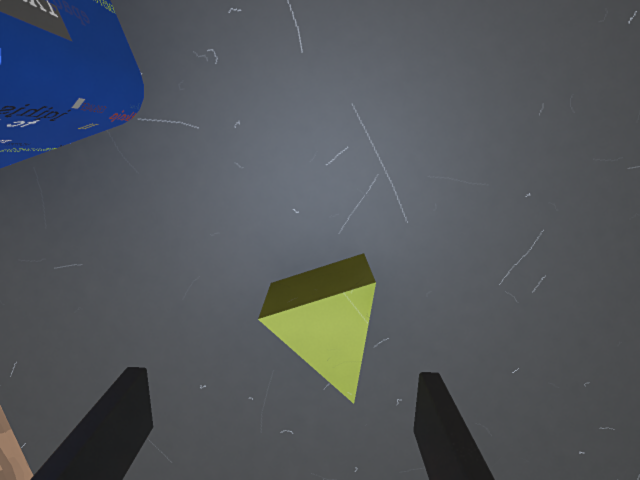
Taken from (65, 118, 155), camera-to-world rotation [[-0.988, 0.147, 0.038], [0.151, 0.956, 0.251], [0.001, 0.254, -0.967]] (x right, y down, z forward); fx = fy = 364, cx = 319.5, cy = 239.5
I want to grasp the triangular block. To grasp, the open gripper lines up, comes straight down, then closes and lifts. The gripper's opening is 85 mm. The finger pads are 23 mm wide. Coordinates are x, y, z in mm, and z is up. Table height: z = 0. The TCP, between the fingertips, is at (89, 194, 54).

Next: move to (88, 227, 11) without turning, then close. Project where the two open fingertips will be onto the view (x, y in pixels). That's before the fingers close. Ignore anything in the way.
(214, 394) and (399, 397)

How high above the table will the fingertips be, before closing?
11 mm

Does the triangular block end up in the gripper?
No.
